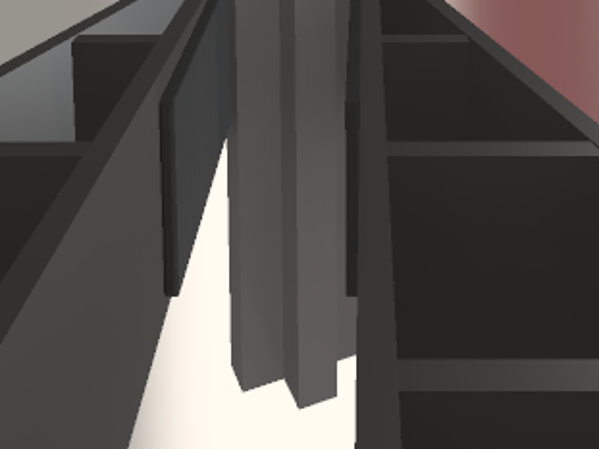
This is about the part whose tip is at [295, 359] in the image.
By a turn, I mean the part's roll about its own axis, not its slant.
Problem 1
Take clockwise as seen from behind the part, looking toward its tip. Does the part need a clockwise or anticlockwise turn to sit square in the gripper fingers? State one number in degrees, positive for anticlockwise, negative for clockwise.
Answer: -24.4

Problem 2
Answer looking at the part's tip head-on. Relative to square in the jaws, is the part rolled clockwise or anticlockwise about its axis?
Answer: clockwise
